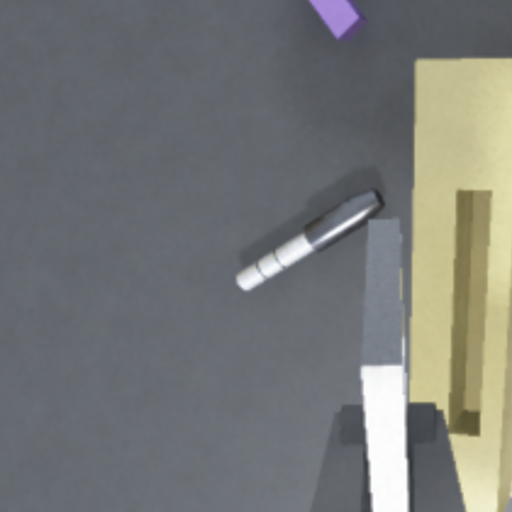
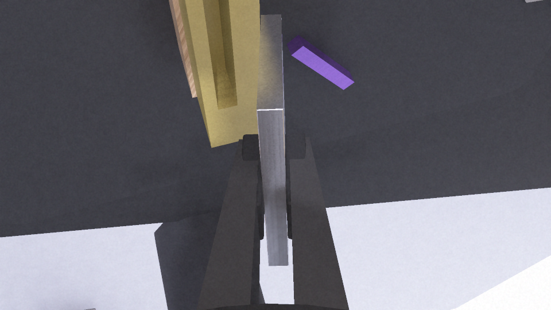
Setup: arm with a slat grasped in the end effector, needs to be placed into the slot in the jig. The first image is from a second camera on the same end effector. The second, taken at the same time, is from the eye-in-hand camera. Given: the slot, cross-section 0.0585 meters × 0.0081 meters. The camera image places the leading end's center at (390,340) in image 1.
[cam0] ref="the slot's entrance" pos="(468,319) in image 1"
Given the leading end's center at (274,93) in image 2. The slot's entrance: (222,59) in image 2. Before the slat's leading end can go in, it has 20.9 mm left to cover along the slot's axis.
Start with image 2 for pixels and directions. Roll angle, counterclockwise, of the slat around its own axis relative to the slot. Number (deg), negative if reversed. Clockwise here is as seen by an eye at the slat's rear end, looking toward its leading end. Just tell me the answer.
0.0

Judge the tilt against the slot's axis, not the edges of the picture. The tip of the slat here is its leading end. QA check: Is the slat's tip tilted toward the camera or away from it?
The tip is tilted 22.8° away from the camera.

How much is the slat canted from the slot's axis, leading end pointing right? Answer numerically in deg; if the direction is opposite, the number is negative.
12.1
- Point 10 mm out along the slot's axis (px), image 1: (459,327)
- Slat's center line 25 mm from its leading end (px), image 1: (390,410)
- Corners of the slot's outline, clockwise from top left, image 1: (456,189), (492,190), (479,437), (447,433)
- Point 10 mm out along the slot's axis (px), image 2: (229,80)
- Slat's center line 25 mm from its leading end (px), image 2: (274,138)
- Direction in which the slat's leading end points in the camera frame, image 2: [0.00, -0.64, 0.77]
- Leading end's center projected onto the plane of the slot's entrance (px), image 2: (258,48)
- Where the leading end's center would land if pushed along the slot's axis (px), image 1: (414,321)
